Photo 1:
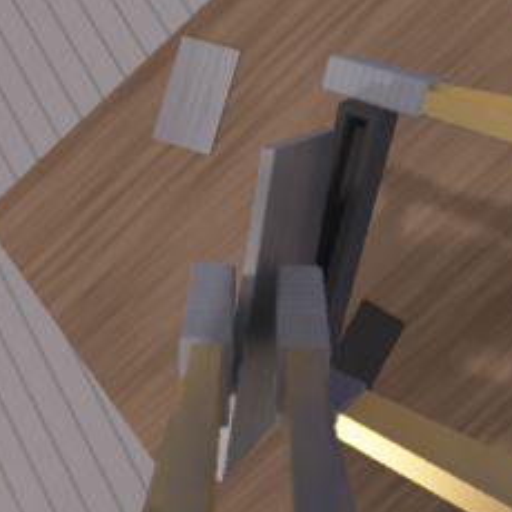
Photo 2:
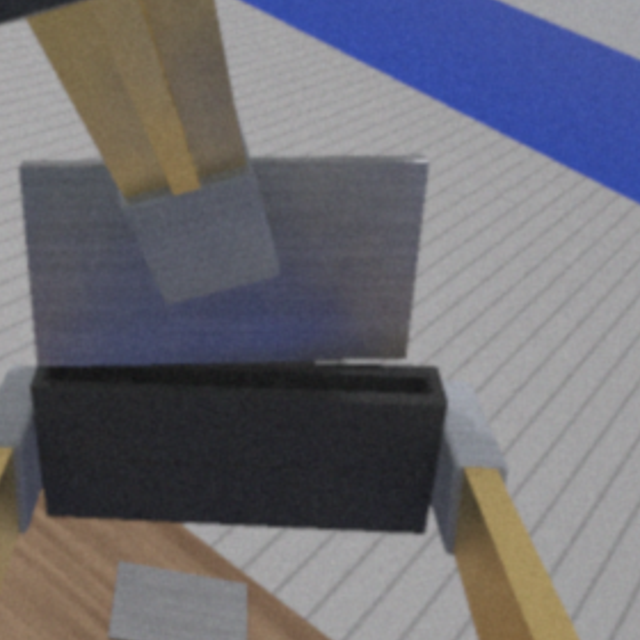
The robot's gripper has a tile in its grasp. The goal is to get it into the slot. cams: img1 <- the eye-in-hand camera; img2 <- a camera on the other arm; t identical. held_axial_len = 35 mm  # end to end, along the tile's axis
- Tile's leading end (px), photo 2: (221, 358)
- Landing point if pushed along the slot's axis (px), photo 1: (310, 264)
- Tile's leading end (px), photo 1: (308, 266)
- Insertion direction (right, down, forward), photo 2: [0.01, 0.89, 0.47]
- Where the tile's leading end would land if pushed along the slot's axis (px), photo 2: (221, 367)
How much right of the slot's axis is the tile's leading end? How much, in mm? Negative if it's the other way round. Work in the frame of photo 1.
-2.3
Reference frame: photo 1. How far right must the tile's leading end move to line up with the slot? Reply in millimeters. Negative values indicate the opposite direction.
+2.3
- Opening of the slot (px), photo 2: (236, 375)
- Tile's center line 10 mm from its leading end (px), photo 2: (222, 306)
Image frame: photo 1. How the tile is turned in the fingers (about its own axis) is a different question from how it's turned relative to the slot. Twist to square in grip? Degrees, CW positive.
-8°
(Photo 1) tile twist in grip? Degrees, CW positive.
+8°
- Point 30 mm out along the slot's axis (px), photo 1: (281, 300)
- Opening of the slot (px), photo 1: (321, 256)
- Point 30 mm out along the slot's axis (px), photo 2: (239, 218)
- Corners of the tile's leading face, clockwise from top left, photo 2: (39, 357), (401, 350), (405, 360), (37, 367)
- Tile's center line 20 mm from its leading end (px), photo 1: (274, 292)
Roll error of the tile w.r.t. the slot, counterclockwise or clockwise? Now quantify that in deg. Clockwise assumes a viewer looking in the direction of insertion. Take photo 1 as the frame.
5° counterclockwise
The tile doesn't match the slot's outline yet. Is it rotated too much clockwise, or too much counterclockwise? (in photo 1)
It's rotated too much counterclockwise.
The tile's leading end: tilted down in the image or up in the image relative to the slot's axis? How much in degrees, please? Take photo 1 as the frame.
1° down
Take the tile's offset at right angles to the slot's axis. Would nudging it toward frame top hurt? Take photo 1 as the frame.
No
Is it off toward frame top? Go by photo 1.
No
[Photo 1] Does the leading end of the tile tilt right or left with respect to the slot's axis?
Right
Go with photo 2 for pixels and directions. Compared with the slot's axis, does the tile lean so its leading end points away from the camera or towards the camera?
Towards
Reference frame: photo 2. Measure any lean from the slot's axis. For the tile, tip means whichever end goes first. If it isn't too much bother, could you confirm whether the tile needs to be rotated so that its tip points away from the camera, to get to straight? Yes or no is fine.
Yes
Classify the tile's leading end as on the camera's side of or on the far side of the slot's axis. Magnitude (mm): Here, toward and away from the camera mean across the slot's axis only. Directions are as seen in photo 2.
1.8 mm to the far side
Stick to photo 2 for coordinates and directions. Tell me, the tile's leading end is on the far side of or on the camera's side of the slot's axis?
Far side
